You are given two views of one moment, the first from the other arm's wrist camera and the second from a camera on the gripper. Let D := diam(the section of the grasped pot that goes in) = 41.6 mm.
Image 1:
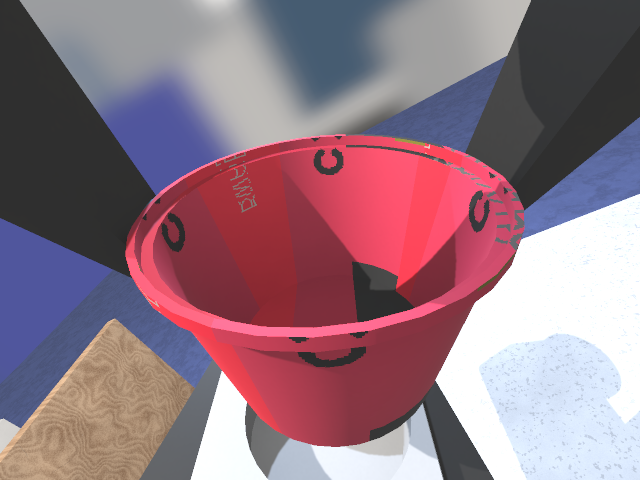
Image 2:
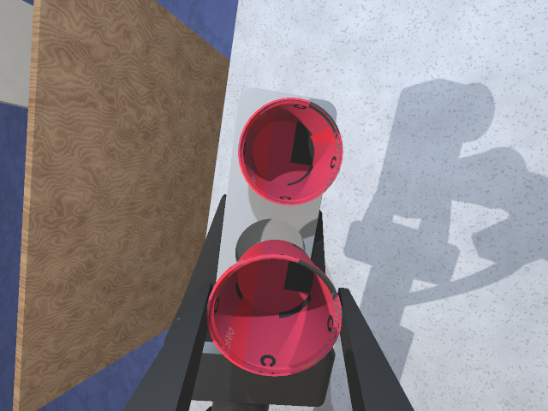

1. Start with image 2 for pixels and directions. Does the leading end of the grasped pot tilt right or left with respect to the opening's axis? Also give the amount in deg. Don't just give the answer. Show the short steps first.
Leading end at (275, 277)
30 mm back along its center line: (274, 310)
If it were straight, that would be at (281, 309)
The difference has a component of 7.3 px left
At about 2.4 px/mm, that's 7.3 / 2.4 = 3.0 mm
Its rear end leans asin(3.0 / 30) = 6° that way, so its leading end points right
Answer: 6° right

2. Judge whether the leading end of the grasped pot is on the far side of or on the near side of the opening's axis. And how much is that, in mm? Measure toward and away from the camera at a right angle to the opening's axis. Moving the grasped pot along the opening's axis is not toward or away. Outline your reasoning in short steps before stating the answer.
Image 2: leading end at (275, 277), opening at (270, 252)
Image 1: leading end at (334, 340), opening at (327, 405)
Let g be the gap along the axis, d the offset away from image 2's camera, and s the offset to the right in image 2
s ≈ 0.0 mm
In image 2 it looks 12.9 mm out along the axis: 0.36 g + 0.93 d = 12.9
In image 1 it looks 12.5 mm out along the axis: 0.49 g - 0.81 d + 0.32 s = 12.5
Solving: g = 29.5 mm, d = 2.4 mm
Answer: 2.4 mm to the far side

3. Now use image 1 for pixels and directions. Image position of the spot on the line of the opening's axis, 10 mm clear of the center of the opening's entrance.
(328, 383)

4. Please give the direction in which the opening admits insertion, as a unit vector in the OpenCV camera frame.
[-0.01, 0.83, 0.55]

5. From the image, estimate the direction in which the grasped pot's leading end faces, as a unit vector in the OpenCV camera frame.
[0.09, 0.82, 0.57]

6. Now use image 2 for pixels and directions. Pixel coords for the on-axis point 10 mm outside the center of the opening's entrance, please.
(271, 259)

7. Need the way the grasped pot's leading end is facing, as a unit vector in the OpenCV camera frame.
[0.02, -0.20, 0.98]

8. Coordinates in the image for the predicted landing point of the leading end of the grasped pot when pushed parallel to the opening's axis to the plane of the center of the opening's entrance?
(271, 256)

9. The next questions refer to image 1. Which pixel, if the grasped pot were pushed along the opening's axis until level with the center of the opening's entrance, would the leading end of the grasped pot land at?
(330, 413)

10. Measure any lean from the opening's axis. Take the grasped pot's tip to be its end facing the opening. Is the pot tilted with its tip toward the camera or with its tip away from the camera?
It's tilted 2° with its tip away from the camera.
